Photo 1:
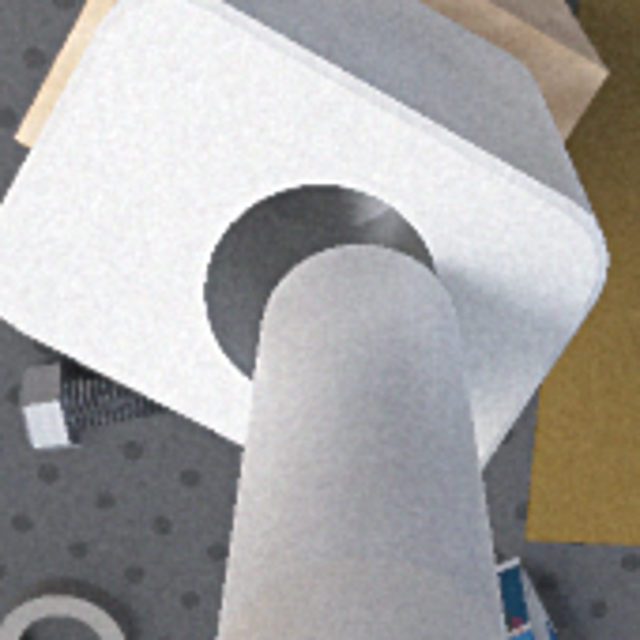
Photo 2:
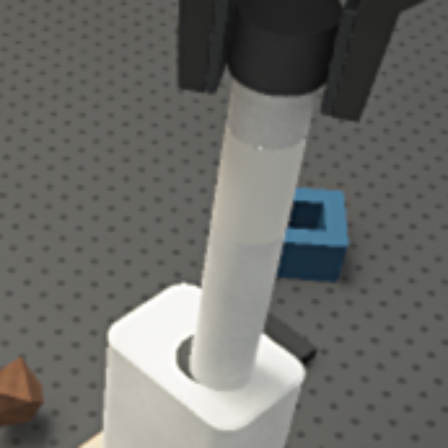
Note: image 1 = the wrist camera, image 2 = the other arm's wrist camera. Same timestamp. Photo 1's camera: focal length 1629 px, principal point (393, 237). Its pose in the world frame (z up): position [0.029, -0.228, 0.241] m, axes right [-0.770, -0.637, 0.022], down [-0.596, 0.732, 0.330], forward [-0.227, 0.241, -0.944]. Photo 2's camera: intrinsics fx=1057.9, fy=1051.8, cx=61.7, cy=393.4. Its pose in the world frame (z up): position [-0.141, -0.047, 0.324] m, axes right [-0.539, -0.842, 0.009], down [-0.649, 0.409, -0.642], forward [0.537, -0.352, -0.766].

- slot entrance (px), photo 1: (321, 296)
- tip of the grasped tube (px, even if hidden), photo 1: (360, 333)
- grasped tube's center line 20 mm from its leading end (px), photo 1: (360, 434)
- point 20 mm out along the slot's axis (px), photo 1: (316, 393)
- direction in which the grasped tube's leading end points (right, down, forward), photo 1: [-0.02, -0.33, 0.94]
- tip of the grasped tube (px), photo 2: (221, 370)
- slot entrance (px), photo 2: (211, 358)
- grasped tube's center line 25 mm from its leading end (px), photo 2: (233, 304)
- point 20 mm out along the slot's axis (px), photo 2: (220, 307)
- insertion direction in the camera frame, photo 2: [-0.01, 0.64, 0.77]
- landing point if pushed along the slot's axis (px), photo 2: (221, 370)
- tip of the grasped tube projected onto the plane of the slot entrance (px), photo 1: (360, 332)
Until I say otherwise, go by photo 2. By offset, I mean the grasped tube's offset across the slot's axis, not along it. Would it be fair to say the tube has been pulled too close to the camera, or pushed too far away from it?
pulled
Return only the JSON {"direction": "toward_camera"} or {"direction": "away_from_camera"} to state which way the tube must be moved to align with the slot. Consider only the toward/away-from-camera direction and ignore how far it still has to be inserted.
{"direction": "away_from_camera"}
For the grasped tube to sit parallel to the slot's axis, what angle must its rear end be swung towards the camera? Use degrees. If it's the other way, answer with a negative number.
0
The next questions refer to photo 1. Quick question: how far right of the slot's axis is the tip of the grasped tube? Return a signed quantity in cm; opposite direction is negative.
0.3
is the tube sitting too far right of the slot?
yes
